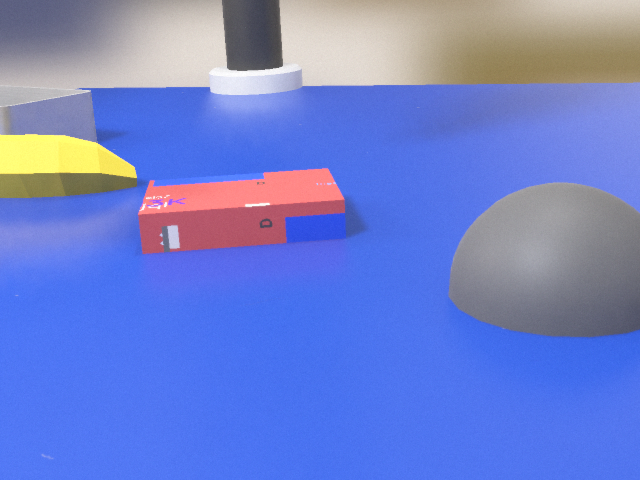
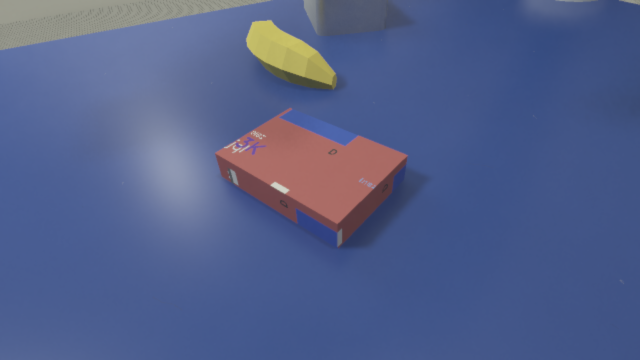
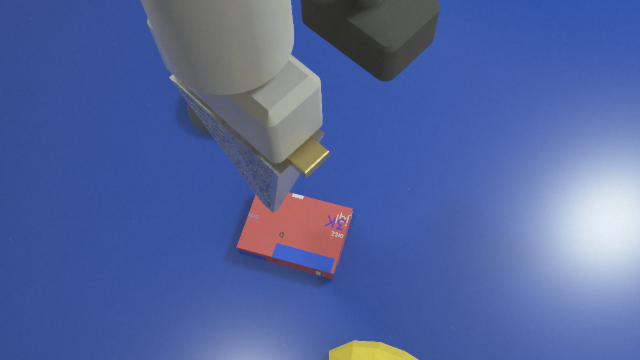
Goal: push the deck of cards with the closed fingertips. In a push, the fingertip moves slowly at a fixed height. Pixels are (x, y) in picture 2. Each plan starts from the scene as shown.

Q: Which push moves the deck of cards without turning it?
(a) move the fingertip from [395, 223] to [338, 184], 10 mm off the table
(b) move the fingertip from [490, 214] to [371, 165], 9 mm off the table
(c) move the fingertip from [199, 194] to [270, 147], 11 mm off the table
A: (a)

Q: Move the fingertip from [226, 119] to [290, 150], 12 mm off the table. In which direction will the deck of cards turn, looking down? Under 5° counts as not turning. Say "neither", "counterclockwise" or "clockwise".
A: neither

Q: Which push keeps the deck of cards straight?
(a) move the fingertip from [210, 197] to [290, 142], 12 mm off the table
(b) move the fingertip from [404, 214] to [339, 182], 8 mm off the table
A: (b)
